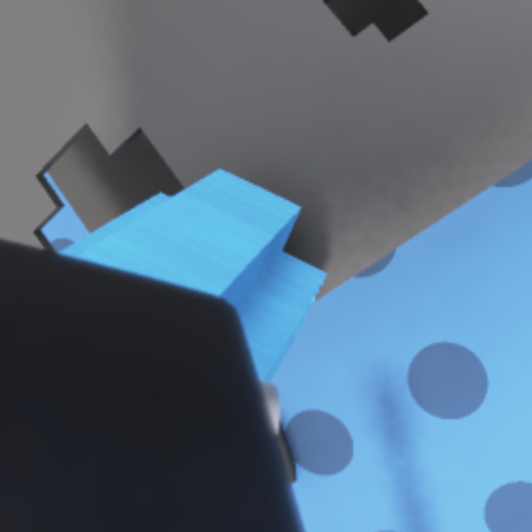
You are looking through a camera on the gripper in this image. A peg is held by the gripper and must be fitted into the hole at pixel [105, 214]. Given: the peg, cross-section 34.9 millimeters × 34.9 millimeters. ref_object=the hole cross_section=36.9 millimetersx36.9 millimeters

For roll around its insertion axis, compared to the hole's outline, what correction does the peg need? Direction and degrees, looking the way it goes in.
Clockwise 28°
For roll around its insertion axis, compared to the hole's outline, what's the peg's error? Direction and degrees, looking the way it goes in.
Counterclockwise 28°
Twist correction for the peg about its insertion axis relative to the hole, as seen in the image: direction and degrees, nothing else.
clockwise 28°
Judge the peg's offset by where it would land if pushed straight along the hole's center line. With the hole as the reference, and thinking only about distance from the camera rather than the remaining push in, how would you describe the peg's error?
Closer to the camera than the target
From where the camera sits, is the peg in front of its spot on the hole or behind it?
in front
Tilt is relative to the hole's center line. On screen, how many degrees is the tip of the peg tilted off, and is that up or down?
9°, up
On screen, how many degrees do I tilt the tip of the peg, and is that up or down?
9°, down
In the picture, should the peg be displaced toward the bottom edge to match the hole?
No
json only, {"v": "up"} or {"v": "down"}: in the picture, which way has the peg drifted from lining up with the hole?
{"v": "down"}
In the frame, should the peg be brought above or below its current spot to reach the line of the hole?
Above
